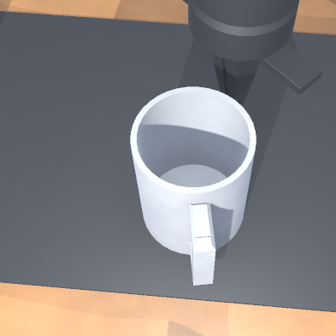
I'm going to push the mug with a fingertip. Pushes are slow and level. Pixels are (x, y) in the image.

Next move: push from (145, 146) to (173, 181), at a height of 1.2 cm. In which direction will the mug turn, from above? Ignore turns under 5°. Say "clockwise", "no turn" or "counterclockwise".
no turn
